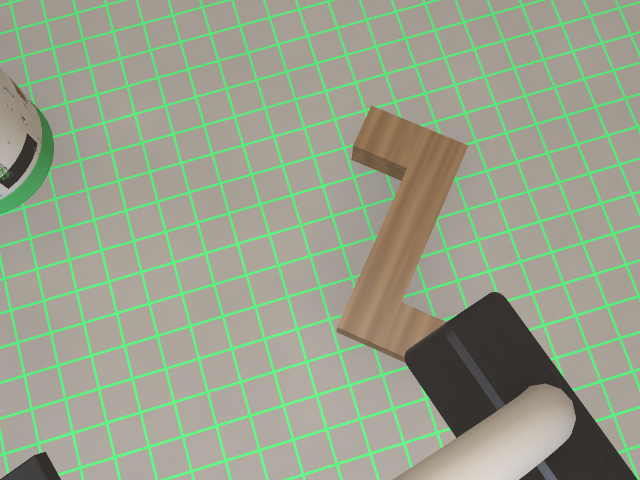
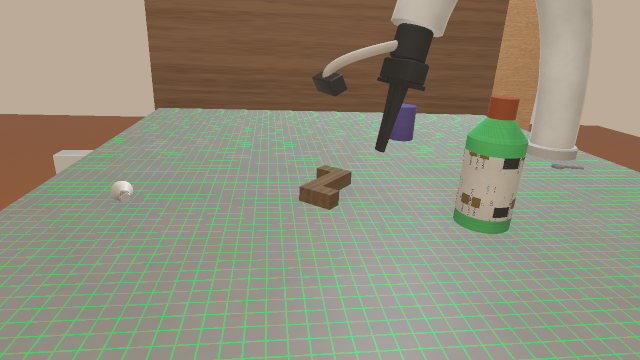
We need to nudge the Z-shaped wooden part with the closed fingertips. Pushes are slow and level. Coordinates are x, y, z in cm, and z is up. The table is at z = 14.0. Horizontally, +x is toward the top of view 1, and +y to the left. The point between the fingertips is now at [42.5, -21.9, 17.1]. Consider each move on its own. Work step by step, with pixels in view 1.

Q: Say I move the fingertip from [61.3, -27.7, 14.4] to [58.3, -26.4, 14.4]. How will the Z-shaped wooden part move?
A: Center of mass: [402, 238]
Path: [386, 88] to [358, 149]
Looking along the push, its line passes 3.4 cm right of the center of mass.
Pushing on the right turns it counterclockwise.
Answer: It slides, and turns counterclockwise by about 15° (seen from above).

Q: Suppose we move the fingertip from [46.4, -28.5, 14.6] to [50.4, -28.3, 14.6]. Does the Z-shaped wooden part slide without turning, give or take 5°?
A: Center of mass: [402, 238]
Path: [412, 421] to [404, 323]
Looking along the push, its line passes 0.1 cm left of the center of mass.
That leaves almost no lever to turn it.
Answer: Yes

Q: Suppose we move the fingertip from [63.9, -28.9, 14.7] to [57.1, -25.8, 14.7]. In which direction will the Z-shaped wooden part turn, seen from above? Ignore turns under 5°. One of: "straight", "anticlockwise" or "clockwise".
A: Center of mass: [402, 238]
Path: [409, 33] to [345, 173]
Looking along the push, its line passes 3.5 cm right of the center of mass.
Pushing on the right turns it counterclockwise.
Answer: anticlockwise
